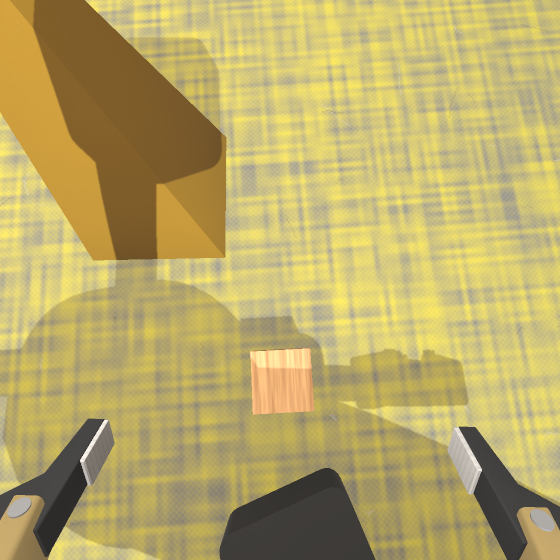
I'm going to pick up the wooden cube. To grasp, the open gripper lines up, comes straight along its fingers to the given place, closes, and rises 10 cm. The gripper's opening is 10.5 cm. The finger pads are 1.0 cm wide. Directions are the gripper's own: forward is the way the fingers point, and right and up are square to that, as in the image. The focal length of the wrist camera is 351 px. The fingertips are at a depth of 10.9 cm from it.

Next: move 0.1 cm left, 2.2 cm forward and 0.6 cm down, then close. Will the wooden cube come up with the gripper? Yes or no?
Yes

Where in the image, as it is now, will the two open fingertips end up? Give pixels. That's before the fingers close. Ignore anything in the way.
(139, 396) and (419, 402)

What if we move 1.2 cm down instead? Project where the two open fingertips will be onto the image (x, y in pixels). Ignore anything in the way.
(120, 458) and (443, 465)
